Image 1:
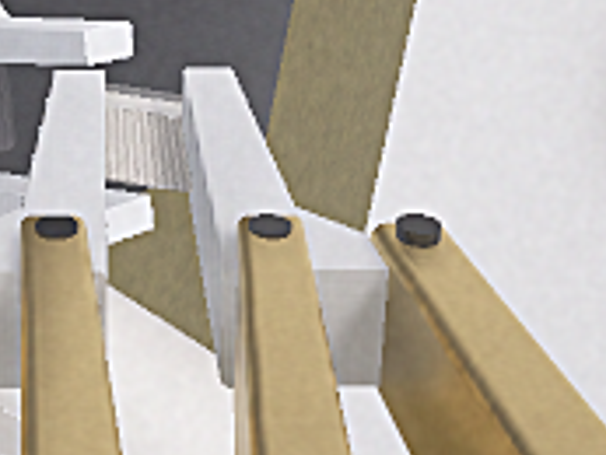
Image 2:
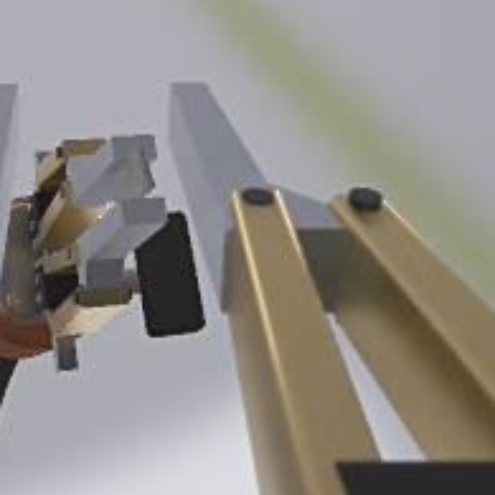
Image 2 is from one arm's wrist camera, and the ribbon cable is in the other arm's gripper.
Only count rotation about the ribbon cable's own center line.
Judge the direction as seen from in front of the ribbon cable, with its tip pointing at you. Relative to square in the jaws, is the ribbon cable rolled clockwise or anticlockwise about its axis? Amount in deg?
Anticlockwise, 10°
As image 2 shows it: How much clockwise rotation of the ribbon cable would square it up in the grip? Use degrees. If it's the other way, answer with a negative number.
10
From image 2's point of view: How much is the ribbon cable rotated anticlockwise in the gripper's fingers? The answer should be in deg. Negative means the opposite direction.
10
